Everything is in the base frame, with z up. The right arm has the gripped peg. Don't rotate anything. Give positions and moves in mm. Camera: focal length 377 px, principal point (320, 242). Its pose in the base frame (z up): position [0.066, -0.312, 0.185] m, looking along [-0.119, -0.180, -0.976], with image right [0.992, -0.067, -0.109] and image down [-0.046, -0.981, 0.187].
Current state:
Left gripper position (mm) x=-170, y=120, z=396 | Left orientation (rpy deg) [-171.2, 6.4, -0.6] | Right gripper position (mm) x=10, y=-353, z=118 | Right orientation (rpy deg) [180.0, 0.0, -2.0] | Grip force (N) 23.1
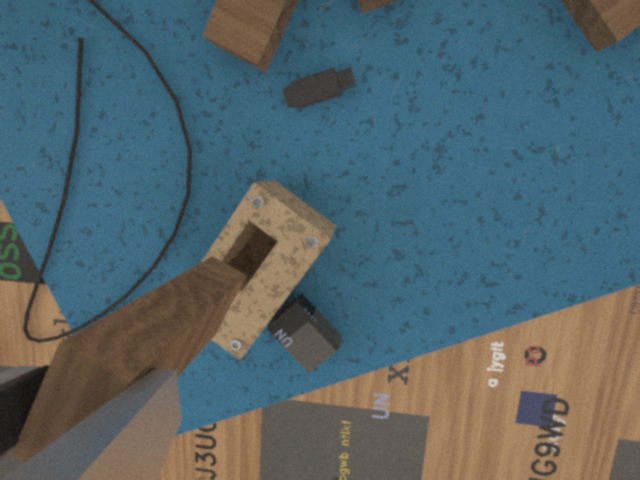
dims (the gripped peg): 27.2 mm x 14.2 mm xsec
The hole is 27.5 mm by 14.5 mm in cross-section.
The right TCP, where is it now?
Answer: x=10, y=-353, z=118
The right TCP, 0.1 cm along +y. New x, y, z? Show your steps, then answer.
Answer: Now at x=10, y=-353, z=118
Move by x=0, y=1, z=0
x: 10 + 0 = 10
y: -353 + 1 = -352
z: 118 + 0 = 118
So: x=10, y=-352, z=118
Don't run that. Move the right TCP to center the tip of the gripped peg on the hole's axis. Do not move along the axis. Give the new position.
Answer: x=16, y=-344, z=118
